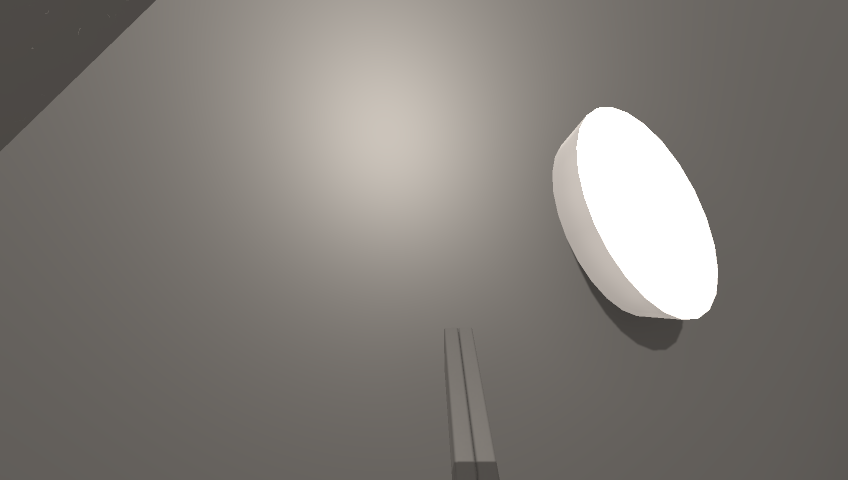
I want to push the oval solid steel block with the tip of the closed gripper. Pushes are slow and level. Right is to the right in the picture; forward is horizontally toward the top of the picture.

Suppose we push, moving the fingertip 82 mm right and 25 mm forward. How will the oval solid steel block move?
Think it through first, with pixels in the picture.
The push goes from (457, 347) to (664, 282).
In the picture, it goes mostly right.
The center of mass is at (624, 215). Projected to the push's height, it's at (636, 210).
The push's line passes below the center of mass.
Pushing right, below the center of mass, turns it counterclockwise.
Answer: It slides, and turns counterclockwise by about 25° (seen from above).

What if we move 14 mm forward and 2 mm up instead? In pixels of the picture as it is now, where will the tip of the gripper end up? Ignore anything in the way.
(457, 309)

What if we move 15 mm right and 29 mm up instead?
(514, 361)

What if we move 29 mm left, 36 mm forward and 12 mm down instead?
(388, 258)

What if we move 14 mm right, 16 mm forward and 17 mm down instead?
(486, 305)

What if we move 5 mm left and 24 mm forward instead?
(443, 284)
